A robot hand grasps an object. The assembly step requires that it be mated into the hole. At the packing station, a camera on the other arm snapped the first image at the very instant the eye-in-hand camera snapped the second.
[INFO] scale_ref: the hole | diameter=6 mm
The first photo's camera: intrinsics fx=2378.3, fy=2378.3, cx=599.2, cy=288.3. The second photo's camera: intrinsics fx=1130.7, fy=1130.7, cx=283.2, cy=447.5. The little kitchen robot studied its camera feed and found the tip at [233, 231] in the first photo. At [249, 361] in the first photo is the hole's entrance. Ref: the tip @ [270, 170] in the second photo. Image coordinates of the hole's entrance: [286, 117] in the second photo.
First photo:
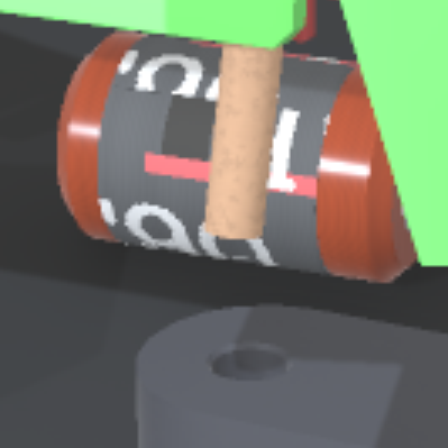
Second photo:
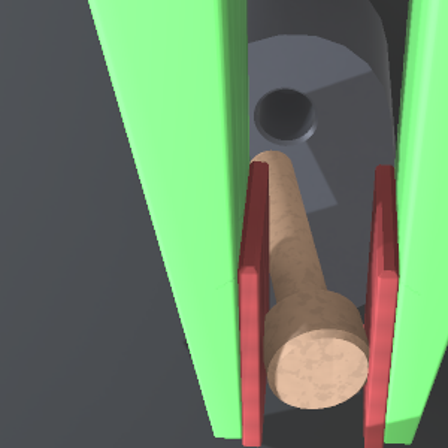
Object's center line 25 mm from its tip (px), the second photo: [311, 335]
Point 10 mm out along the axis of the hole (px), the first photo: [248, 246]
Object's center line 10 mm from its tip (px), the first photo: [246, 105]
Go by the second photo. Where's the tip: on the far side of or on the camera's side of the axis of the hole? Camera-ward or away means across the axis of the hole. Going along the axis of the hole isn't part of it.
Camera's side
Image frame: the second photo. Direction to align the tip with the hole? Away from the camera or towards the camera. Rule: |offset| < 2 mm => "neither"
neither
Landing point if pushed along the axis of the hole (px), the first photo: [234, 364]
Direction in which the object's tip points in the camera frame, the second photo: [-0.15, -0.72, 0.68]
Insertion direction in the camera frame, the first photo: [-0.05, 0.91, 0.41]
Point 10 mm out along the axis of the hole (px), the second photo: [282, 168]
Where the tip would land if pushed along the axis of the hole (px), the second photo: [275, 111]
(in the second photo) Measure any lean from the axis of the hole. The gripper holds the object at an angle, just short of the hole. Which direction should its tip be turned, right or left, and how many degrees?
Right, 11 degrees
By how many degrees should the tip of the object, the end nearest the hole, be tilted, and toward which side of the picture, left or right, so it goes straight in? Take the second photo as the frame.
11° to the right
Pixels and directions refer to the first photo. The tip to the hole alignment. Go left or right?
Right
